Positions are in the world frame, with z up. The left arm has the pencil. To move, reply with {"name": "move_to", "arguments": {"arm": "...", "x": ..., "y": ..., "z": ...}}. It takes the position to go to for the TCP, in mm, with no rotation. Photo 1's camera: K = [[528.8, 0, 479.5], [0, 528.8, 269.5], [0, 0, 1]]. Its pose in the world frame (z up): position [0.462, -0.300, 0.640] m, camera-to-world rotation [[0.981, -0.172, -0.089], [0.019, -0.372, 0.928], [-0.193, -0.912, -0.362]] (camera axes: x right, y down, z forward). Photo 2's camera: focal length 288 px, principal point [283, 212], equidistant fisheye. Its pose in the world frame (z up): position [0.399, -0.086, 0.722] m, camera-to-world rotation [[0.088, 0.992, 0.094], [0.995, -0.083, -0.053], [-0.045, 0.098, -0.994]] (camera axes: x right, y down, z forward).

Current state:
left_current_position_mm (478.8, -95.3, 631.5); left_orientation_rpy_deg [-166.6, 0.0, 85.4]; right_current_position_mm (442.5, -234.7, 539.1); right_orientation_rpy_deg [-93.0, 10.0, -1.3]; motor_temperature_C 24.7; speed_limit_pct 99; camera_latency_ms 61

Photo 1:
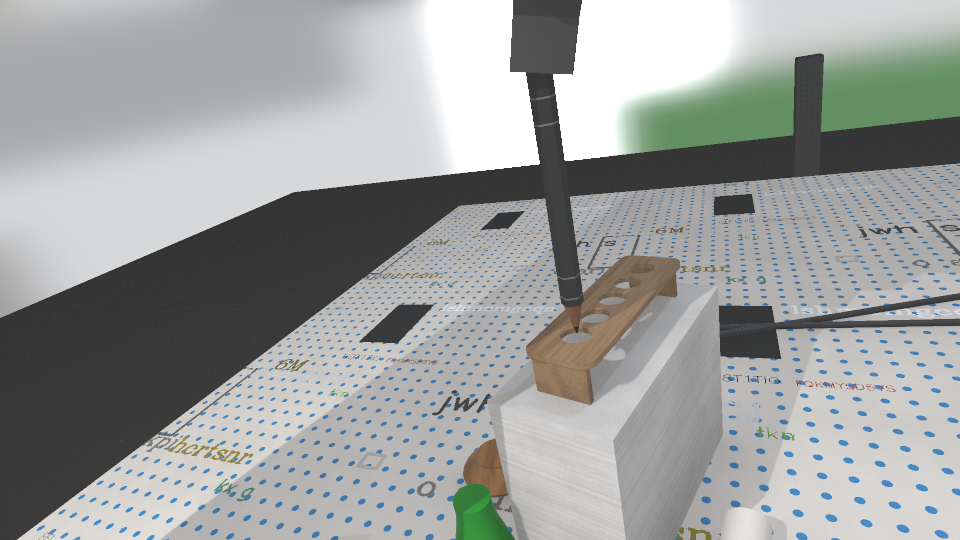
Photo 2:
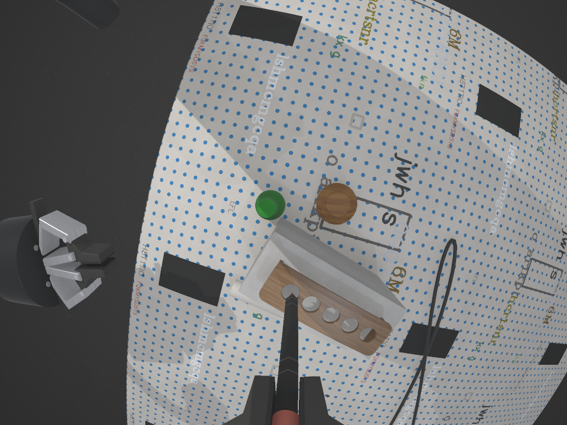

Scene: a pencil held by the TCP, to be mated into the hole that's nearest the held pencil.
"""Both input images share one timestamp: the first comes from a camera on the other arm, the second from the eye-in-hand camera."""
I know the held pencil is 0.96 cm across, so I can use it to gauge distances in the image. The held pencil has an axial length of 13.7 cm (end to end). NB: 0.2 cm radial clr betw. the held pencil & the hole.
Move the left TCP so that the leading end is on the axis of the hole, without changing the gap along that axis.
{"name": "move_to", "arguments": {"arm": "left", "x": 478.3, "y": -96.6, "z": 631.5}}
